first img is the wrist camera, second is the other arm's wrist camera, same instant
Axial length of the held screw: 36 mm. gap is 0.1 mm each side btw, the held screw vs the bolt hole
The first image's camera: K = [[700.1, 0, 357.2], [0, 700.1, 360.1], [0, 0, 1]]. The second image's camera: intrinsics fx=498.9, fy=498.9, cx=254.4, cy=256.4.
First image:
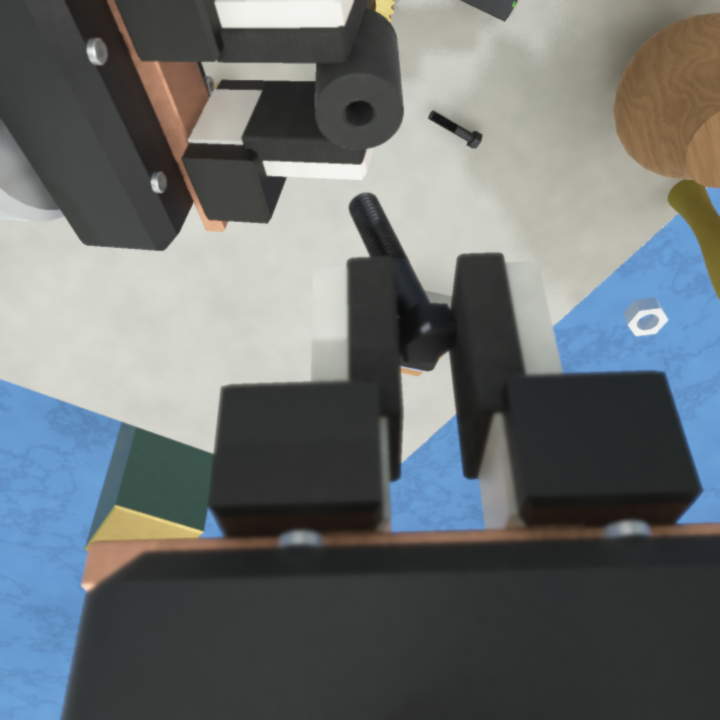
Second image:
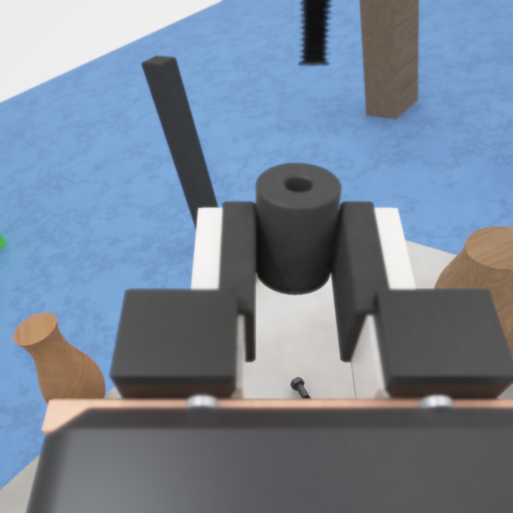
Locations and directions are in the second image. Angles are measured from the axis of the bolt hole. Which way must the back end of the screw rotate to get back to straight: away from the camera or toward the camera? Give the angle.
Toward the camera, 17°

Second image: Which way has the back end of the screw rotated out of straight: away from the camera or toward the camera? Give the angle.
Away from the camera, 17°

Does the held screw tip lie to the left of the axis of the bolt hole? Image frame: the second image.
No

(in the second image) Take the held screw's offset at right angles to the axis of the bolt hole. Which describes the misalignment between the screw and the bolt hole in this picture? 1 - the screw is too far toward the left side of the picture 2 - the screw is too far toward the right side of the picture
2

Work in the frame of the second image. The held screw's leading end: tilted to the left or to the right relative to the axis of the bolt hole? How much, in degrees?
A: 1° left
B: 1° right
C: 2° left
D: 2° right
D

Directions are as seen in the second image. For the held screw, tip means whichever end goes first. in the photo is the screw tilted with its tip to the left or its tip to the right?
right

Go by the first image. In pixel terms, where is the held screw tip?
[362, 204]

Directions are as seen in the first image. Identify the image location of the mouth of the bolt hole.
[359, 114]

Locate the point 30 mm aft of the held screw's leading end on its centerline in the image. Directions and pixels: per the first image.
[419, 320]

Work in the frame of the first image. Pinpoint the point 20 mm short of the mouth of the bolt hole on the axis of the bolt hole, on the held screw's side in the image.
[361, 180]

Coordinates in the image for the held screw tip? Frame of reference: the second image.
[313, 65]

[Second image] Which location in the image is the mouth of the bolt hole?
[298, 183]

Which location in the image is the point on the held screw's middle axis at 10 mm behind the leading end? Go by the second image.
[315, 3]

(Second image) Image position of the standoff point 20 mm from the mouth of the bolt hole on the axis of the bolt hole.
[304, 91]

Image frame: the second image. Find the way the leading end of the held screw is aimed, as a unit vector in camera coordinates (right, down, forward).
[0.01, 0.92, 0.39]

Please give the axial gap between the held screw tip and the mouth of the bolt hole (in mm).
25.0 mm

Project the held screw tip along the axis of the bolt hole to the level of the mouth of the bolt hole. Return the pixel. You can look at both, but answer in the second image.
[304, 183]

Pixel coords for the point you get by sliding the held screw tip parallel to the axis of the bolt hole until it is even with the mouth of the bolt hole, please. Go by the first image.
[359, 120]

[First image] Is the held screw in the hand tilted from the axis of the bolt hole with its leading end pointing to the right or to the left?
Left
